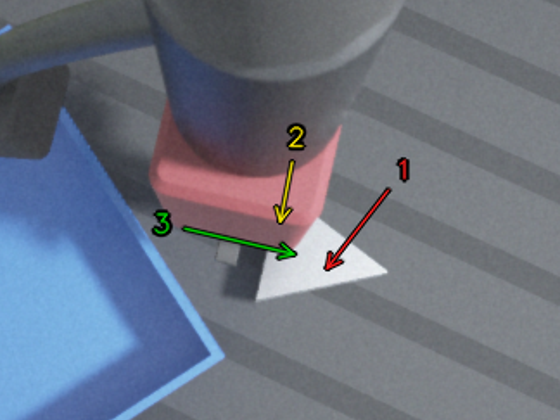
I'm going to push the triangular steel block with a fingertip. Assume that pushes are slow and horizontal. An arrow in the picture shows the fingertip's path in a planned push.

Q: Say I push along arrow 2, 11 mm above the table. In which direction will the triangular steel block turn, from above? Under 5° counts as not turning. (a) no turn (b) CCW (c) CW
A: b

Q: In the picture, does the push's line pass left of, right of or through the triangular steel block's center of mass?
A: Left of it

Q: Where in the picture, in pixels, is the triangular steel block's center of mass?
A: [306, 256]

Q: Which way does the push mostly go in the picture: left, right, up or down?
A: down

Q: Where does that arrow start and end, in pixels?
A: From [292, 161] to [280, 221]
